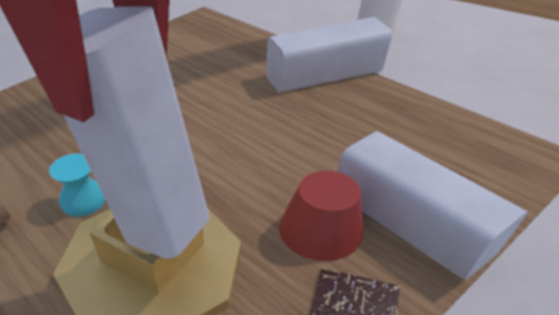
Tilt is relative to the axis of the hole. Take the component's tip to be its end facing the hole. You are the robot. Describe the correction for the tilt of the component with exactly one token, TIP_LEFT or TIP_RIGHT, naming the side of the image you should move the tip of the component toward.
TIP_LEFT
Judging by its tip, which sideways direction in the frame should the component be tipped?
Left
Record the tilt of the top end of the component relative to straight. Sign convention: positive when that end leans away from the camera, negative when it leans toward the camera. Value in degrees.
5°
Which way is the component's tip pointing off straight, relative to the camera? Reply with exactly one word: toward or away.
toward
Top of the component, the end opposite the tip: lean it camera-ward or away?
Camera-ward
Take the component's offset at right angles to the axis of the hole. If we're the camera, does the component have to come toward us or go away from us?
away from us
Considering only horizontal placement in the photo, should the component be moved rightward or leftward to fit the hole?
It should be moved leftward.
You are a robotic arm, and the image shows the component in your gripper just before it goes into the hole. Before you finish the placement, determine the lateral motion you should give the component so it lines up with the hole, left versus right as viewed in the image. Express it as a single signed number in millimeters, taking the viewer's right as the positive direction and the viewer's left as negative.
-12.2 mm
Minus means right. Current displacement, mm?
-12.2 mm
